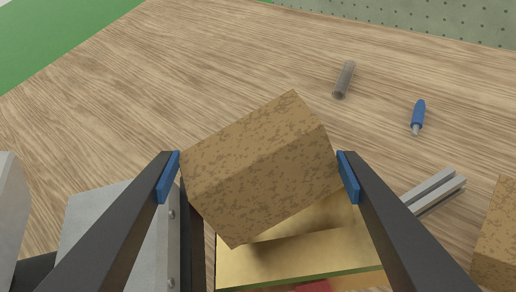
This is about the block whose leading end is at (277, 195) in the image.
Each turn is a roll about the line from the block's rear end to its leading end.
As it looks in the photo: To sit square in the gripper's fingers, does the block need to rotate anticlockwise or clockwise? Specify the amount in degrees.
clockwise, 20°

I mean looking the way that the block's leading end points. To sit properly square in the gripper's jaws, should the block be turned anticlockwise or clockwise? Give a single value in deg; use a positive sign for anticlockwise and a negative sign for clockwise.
-20

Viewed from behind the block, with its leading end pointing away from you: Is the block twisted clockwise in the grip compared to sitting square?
no
